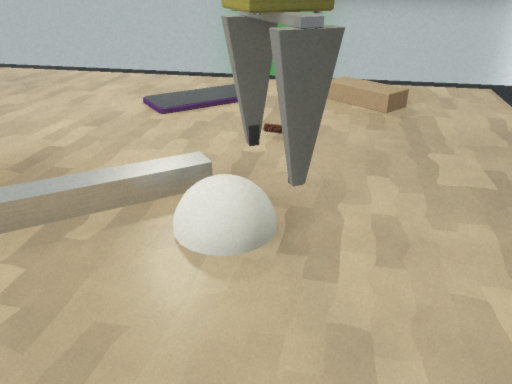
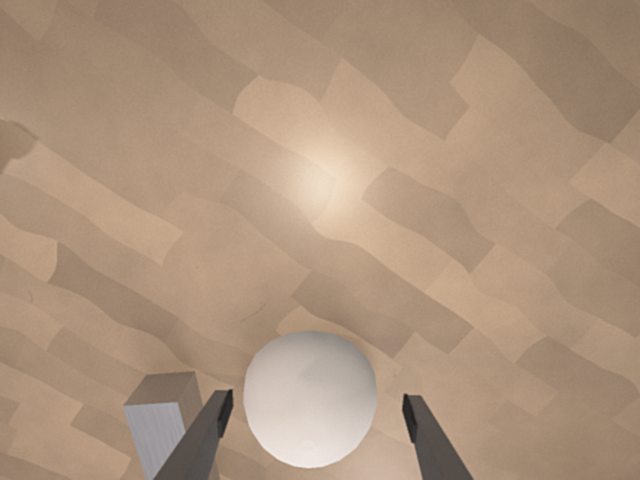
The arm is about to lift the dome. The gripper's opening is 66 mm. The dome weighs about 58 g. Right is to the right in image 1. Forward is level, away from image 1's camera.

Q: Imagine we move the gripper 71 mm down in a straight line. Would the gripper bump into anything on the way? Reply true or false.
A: true
